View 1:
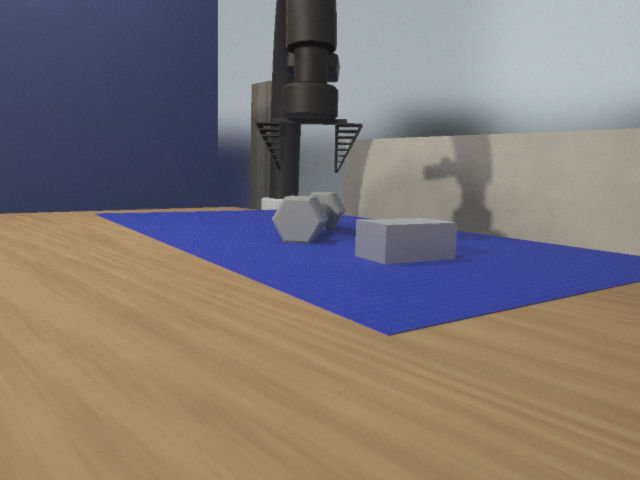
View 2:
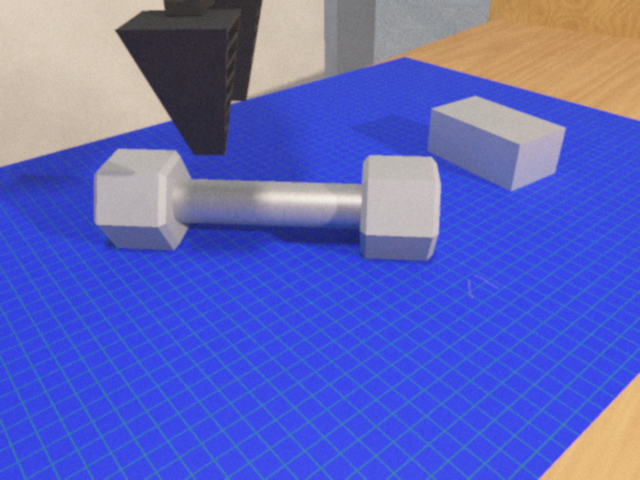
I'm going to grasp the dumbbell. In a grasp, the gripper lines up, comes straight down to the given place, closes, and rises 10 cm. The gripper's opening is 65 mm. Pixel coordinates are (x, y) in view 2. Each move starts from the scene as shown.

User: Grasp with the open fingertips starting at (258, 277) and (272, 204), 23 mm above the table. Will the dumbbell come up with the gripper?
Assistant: No.

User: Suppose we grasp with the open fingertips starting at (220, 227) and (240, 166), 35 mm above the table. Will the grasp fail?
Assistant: Yes

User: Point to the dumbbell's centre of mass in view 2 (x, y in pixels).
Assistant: (269, 203)

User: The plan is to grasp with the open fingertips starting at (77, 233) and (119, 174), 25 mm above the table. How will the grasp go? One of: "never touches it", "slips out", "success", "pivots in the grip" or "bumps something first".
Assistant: slips out

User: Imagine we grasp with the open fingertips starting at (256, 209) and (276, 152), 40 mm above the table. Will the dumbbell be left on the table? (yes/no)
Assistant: yes

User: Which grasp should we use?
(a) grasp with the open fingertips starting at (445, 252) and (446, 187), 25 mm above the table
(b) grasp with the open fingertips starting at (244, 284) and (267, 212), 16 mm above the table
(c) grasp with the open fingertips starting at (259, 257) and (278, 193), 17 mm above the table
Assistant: (c)

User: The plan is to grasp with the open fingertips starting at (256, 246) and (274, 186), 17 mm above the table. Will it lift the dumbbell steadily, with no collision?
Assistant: Yes.
